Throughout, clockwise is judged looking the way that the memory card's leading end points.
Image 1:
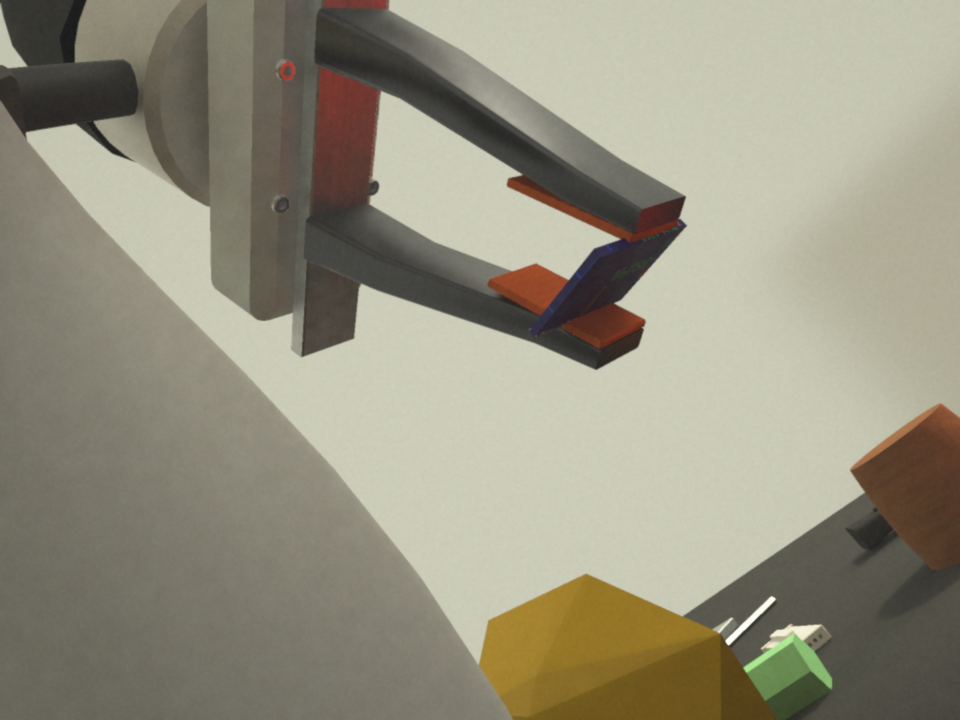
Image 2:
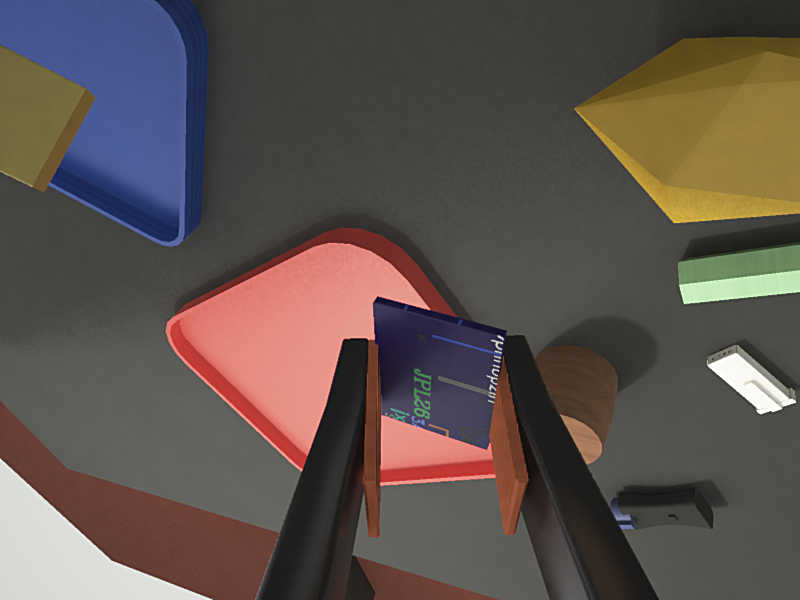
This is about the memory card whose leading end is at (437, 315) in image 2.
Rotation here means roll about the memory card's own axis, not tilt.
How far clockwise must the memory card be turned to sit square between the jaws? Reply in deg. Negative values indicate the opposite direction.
24
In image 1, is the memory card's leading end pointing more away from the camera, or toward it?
toward
